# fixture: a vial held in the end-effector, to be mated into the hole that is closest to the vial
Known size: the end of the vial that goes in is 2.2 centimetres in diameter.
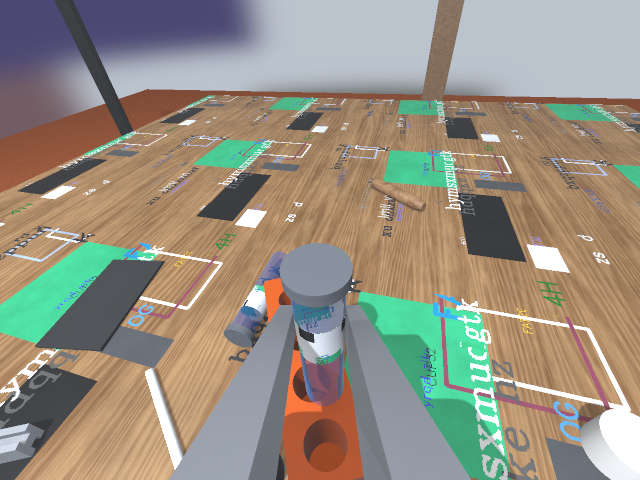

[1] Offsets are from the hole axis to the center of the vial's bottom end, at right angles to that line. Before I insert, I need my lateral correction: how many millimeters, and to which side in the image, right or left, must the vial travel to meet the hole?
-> 7.4 mm, left
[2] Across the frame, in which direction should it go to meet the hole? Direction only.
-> left
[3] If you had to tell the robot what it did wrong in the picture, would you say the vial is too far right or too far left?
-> I'd say it's too far right.
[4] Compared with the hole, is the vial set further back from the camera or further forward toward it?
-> Further forward
